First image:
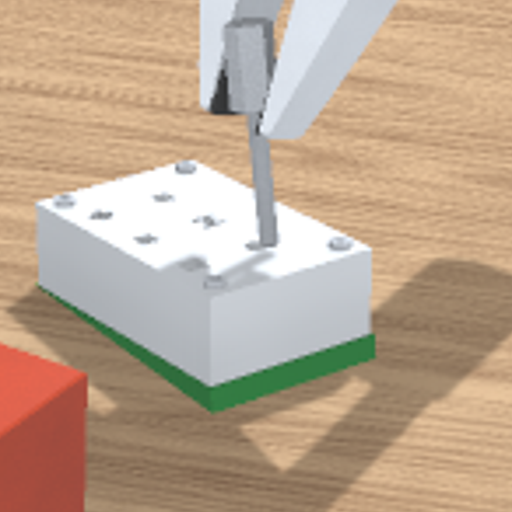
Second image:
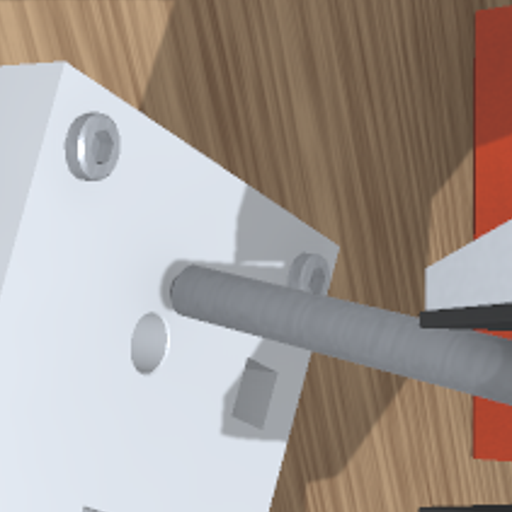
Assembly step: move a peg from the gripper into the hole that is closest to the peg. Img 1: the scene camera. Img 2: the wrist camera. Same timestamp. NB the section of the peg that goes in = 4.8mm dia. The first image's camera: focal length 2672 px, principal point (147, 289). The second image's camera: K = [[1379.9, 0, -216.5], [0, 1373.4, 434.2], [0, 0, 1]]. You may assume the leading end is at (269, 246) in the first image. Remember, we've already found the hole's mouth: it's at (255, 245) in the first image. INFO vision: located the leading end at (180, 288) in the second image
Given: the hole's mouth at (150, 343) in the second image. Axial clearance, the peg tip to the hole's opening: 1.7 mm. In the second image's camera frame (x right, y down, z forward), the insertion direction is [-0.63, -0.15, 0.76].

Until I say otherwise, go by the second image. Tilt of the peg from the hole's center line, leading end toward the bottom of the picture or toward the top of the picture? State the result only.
Up
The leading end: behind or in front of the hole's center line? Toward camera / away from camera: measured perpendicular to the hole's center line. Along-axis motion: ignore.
Behind
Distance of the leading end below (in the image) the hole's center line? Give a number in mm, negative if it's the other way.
-5.4
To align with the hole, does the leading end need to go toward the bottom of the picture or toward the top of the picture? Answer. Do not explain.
Down
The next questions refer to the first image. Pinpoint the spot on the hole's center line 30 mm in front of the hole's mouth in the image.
(255, 133)
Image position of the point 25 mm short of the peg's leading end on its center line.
(259, 149)
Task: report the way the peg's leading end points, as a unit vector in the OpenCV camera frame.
[0.11, 0.95, 0.31]
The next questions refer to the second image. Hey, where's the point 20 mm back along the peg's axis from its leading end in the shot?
(378, 338)
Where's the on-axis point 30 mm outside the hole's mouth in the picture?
(474, 382)
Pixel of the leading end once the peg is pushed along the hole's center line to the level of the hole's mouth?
(165, 287)
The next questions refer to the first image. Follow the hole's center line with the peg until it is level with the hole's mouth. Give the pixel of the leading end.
(269, 252)
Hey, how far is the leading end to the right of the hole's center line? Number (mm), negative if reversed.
3.4
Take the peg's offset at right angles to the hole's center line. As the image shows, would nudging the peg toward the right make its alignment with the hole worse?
Yes
